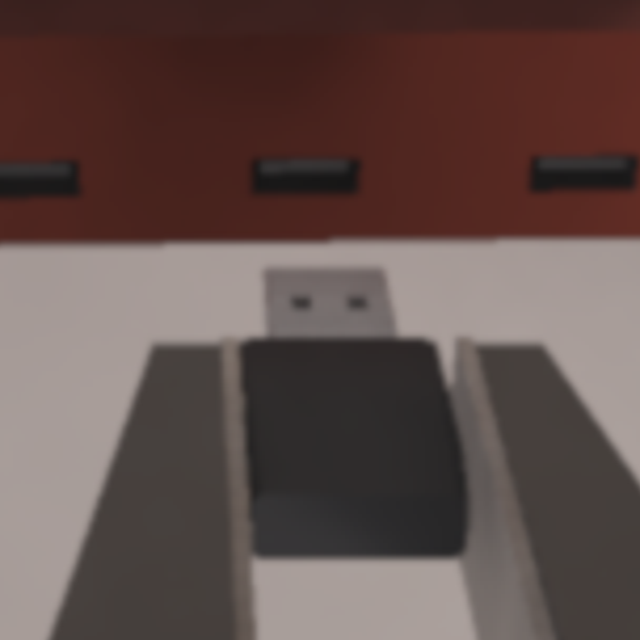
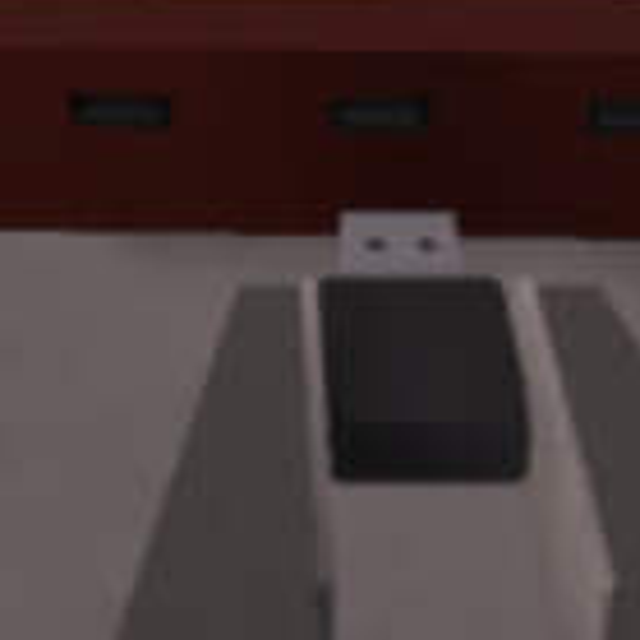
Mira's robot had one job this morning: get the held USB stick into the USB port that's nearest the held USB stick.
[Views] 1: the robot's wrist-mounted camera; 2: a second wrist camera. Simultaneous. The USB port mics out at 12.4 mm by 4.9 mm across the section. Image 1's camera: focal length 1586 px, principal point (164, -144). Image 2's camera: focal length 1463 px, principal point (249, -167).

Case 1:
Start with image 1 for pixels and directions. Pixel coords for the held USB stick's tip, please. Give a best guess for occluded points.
(322, 285)

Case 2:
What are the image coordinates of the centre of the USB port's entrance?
(305, 176)

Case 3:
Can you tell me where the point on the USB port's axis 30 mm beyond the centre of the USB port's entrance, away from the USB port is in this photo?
(338, 353)

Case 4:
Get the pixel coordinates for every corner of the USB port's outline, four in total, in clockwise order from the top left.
(250, 158), (361, 157), (359, 194), (249, 196)

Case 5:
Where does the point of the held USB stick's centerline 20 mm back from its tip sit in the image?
(344, 427)

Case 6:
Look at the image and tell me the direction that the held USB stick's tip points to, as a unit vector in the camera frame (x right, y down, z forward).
[0.00, -0.37, 0.93]

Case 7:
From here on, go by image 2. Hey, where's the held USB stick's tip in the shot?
(395, 228)

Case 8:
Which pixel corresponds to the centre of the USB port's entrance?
(380, 114)

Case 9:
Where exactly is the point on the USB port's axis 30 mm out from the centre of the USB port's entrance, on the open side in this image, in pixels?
(398, 280)

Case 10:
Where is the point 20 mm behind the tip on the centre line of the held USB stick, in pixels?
(415, 360)

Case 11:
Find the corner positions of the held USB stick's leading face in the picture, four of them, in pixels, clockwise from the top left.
(340, 210), (452, 210), (450, 245), (339, 245)

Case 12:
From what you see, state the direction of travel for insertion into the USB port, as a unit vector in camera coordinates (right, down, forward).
[0.02, -0.38, 0.92]

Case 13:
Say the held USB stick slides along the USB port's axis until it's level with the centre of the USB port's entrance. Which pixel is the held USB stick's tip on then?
(383, 119)

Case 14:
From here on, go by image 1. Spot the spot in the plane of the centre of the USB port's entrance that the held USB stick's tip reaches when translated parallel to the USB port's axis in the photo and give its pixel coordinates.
(301, 171)

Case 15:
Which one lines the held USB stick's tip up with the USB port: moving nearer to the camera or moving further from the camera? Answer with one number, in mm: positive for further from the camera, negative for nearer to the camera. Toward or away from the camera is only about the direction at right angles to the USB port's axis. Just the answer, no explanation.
1

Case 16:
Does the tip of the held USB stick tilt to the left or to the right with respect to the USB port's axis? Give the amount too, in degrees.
1 degree right

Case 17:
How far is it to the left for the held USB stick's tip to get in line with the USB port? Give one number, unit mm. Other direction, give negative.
0

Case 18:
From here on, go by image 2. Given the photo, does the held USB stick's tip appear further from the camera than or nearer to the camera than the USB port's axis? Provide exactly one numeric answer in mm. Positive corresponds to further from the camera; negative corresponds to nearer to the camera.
1
